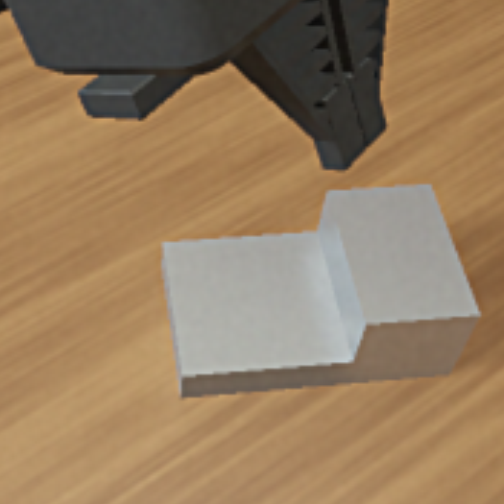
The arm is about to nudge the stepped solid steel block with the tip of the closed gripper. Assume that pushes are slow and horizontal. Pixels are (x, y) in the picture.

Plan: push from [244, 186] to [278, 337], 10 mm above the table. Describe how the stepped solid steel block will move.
It slides, and turns counterclockwise by about 45° (seen from above).
